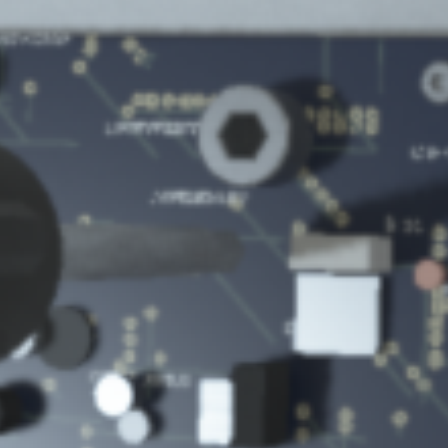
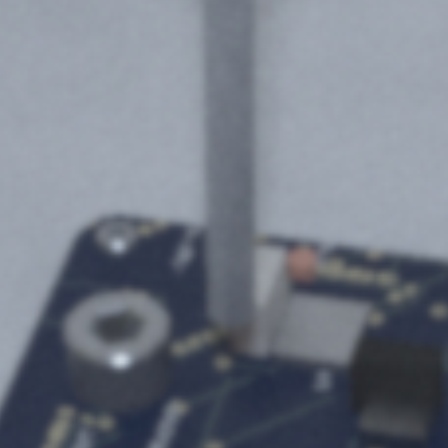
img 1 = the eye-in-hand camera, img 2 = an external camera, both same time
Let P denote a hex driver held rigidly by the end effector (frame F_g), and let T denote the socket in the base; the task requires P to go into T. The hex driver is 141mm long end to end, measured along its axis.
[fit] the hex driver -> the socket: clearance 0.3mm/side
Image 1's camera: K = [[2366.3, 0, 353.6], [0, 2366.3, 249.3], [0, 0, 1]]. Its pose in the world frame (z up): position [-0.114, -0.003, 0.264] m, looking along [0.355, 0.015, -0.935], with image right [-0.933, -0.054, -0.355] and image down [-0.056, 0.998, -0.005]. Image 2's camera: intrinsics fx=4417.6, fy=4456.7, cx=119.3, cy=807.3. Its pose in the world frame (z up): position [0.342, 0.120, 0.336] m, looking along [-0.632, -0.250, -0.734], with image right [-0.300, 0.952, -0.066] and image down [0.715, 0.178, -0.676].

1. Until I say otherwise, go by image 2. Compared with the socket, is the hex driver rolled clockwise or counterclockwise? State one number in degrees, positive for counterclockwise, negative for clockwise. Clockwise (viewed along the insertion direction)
1.7
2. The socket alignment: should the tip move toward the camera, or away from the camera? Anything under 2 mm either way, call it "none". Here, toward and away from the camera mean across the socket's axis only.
away
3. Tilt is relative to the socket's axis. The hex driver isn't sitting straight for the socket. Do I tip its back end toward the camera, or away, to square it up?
Toward
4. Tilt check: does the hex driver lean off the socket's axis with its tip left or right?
left
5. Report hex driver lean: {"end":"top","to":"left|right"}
{"end":"top","to":"right"}
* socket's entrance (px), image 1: [242, 135]
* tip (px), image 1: [223, 251]
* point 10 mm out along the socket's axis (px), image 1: [206, 131]
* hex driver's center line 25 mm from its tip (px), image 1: [158, 251]
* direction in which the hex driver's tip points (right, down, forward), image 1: [0.22, 0.00, 0.98]
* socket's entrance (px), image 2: [117, 325]
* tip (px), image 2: [231, 316]
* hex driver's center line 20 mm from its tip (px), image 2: [230, 157]
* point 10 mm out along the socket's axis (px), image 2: [110, 255]
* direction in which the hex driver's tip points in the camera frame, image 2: [0.02, 0.77, 0.64]
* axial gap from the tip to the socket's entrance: 3.7 mm
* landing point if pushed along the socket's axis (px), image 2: [233, 342]
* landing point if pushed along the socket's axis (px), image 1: [237, 251]
